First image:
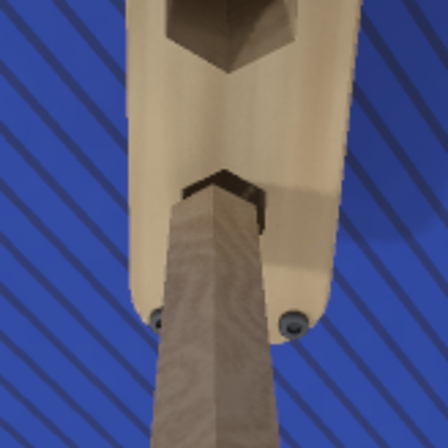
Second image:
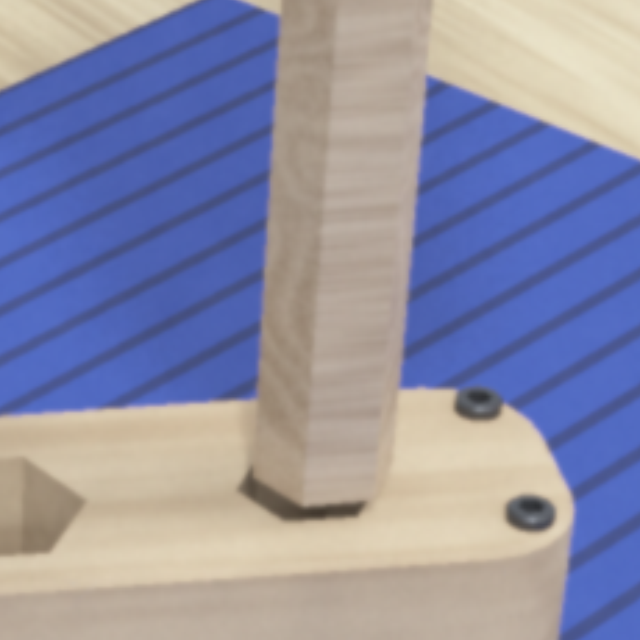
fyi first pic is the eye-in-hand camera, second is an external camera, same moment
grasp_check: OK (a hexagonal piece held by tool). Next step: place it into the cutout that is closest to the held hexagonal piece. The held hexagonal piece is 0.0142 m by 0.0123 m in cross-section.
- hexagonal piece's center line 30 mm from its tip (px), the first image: (214, 371)
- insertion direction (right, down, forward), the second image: [0.01, 0.81, 0.59]
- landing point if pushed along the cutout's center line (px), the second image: (321, 492)
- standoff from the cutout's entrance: 2.6 mm

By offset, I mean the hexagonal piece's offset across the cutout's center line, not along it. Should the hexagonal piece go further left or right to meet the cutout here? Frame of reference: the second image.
left
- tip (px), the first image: (213, 226)
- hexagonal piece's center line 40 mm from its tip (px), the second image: (349, 101)
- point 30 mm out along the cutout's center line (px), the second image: (327, 218)

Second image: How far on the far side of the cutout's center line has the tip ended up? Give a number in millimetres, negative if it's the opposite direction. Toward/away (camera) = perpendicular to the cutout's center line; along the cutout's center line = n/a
-1.1

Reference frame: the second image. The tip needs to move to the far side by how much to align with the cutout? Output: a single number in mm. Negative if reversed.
1.1
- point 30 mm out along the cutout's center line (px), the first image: (224, 349)
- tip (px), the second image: (322, 470)
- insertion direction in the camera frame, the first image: [0.00, -0.40, 0.92]
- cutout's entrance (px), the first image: (223, 211)
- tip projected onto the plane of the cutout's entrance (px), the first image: (213, 217)
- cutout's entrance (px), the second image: (308, 485)

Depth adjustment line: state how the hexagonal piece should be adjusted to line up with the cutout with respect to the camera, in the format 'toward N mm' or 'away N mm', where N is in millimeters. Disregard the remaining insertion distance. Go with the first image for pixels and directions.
toward 1.0 mm

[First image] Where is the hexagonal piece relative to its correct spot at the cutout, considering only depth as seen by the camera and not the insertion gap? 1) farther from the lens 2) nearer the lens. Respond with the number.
1
